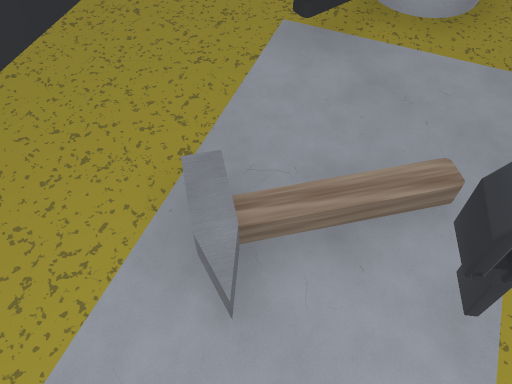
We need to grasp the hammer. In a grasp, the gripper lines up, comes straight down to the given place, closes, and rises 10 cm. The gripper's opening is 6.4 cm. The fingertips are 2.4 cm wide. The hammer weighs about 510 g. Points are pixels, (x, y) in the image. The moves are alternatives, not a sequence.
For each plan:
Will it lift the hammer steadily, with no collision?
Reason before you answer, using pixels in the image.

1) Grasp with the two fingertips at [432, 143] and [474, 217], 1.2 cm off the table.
Way in: clear.
The fingers overlap it by 0.8 cm from their tips.
Width at the pads: 2.4 cm
Once gripped, the pads press on it head-on.
Weight: about 510 g
Center of mass: [224, 214], 15.1 cm horizontally from the middle of where it's gripped
That's more twist than the pads can resist.
Answer: No

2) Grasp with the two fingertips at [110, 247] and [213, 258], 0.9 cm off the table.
Way in: a finger hits the hammer at [215, 225].
Answer: No

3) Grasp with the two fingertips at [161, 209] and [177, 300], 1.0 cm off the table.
Way in: clear.
Between the pads: nothing. They close 0.5 cm to the side of it.
Answer: No

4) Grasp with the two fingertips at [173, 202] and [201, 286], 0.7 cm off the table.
Way in: a finger hits the hammer at [218, 264].
Answer: No

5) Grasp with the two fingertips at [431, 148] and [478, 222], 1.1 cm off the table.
Way in: clear.
The fingers overlap it by 0.9 cm from their tips.
Width at the pads: 2.4 cm
Once gripped, the pads press on it head-on.
Weight: about 510 g
Center of mass: [224, 214], 15.2 cm horizontally from the middle of where it's gripped
That's more twist than the pads can resist.
Answer: No
